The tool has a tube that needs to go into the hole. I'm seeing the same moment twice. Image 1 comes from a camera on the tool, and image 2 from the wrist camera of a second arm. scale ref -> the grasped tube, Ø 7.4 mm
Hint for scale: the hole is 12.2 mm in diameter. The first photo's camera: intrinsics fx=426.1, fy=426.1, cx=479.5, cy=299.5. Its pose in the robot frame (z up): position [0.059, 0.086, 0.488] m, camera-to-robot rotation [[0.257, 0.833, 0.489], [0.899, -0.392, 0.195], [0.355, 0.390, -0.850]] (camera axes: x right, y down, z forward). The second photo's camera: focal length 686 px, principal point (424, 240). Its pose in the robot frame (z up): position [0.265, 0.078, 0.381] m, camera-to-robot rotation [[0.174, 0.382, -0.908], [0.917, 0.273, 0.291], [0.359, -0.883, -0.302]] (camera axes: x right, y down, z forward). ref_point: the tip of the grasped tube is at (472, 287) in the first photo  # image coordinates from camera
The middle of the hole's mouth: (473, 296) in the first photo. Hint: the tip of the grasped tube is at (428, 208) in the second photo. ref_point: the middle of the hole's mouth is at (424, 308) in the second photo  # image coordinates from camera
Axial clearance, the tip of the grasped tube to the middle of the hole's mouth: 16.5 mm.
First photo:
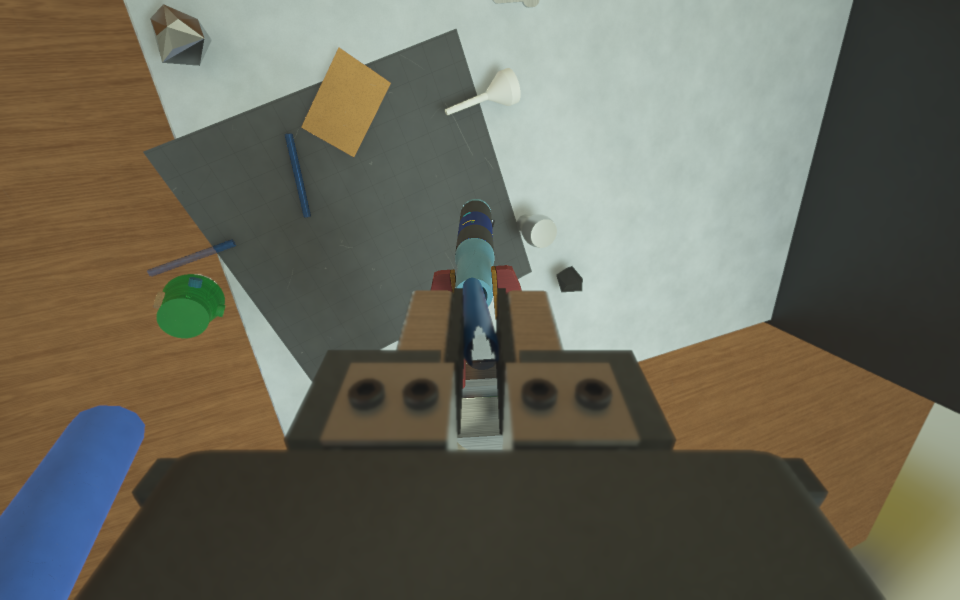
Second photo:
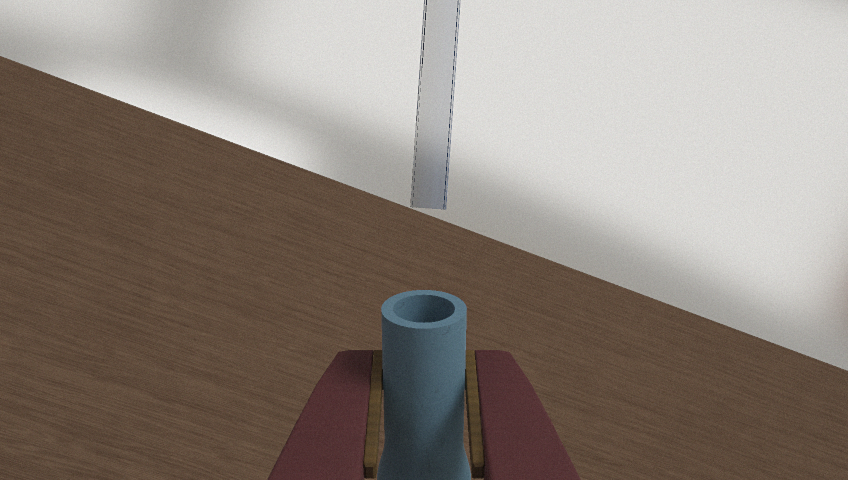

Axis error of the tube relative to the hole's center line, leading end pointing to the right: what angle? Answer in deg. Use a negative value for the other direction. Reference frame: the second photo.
-4

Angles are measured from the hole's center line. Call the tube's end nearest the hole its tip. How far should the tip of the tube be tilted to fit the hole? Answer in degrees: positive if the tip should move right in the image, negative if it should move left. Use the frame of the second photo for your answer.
+4°

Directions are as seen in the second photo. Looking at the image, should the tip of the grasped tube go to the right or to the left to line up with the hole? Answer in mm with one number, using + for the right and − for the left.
-1

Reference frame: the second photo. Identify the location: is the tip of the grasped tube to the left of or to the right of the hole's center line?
right

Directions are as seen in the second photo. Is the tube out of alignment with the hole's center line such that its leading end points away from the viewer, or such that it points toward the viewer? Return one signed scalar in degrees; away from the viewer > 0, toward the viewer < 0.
-17

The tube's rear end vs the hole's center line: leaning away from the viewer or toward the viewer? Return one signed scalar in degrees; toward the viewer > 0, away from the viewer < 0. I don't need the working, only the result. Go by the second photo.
-17

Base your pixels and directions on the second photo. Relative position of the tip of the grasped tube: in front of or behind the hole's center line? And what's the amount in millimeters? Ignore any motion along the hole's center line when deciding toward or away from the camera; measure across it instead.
behind, 13 mm

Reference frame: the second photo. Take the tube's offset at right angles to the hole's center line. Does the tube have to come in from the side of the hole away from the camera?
Yes
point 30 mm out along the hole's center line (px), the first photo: (472, 333)
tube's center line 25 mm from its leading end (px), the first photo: (474, 299)
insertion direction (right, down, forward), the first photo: [0.00, -0.48, 0.88]
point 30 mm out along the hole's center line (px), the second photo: (424, 159)
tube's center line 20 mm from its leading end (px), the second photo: (434, 110)
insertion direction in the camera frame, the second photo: [0.00, 0.93, 0.36]
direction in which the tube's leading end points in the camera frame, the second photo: [-0.07, 1.00, 0.06]
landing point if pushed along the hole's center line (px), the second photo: (428, 281)
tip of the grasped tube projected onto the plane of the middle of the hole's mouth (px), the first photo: (472, 269)
